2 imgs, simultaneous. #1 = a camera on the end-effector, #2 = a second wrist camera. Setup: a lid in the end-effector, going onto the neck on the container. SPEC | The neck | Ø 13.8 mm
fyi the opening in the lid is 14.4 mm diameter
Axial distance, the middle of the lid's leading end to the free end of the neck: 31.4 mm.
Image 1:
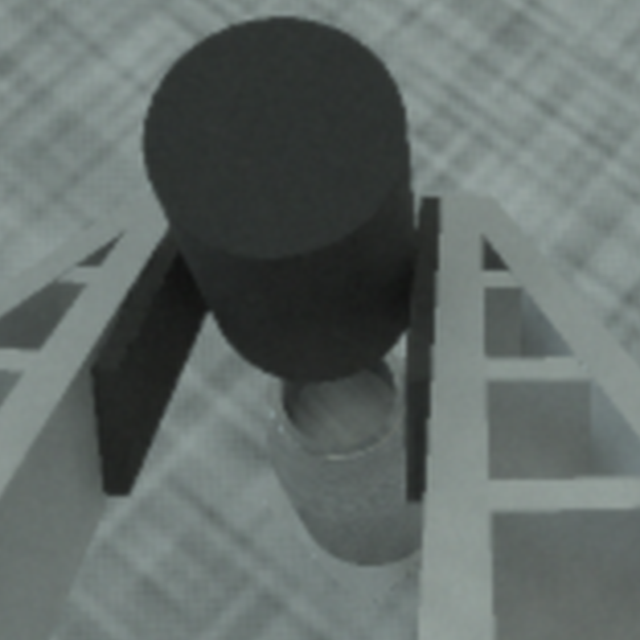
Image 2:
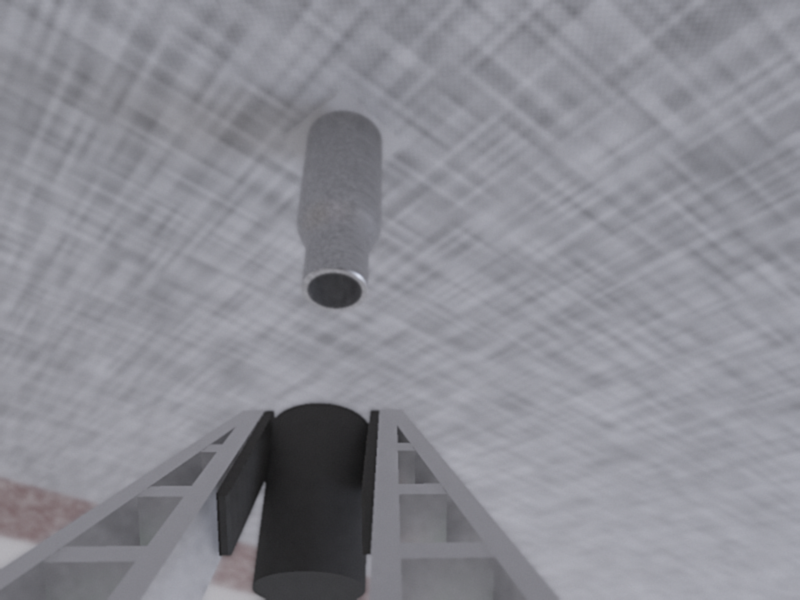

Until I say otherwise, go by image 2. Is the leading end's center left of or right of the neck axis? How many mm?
left, 0.7 mm

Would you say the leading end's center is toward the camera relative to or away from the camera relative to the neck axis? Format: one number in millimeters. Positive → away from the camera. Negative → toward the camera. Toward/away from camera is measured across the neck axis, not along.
0.1

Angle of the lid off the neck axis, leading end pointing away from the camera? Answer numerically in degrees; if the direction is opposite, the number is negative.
0
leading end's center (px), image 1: (314, 282)
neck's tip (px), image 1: (337, 390)
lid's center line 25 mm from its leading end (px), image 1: (277, 147)
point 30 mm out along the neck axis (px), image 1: (306, 288)
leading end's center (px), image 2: (321, 426)
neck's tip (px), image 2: (334, 291)
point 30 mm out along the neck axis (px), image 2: (326, 419)
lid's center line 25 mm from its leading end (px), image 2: (310, 574)
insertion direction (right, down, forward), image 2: [-0.01, -0.76, 0.65]
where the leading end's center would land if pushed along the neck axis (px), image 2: (331, 291)
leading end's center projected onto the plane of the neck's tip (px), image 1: (345, 390)
